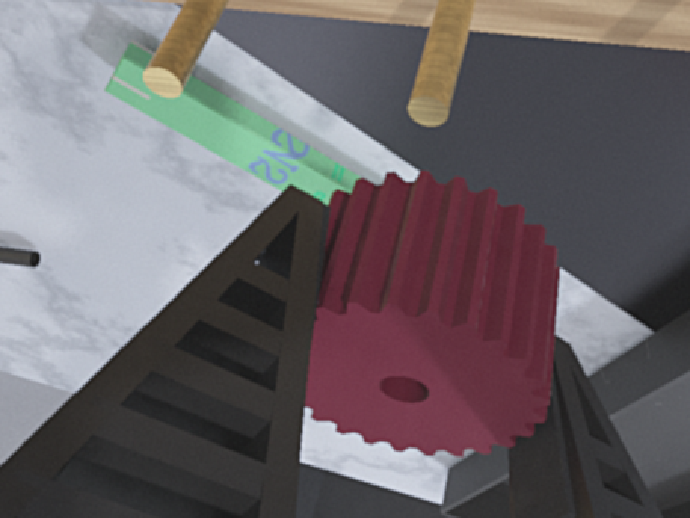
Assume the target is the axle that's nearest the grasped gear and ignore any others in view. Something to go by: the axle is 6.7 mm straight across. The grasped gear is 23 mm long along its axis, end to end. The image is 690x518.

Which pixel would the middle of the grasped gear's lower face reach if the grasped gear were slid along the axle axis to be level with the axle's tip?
x=456, y=151
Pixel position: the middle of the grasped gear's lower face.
x=431, y=262
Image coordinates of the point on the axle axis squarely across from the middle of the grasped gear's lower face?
x=398, y=224
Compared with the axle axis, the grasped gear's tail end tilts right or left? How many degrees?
0°
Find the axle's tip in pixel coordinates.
x=427, y=111
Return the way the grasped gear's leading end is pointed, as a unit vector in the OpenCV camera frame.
[0.17, -0.76, 0.63]
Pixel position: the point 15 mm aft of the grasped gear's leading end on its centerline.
x=414, y=343
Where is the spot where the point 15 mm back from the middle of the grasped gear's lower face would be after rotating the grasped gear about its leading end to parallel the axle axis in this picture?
x=412, y=347
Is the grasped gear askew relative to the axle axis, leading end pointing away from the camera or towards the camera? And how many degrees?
4° away
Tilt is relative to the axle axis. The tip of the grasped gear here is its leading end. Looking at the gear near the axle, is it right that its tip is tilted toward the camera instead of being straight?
No
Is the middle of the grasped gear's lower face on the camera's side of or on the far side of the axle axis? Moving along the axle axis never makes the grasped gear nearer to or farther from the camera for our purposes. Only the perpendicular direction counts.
Far side
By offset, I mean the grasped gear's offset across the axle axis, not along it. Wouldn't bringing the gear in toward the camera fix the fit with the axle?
Yes
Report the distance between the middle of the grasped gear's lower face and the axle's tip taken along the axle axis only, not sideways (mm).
23.5
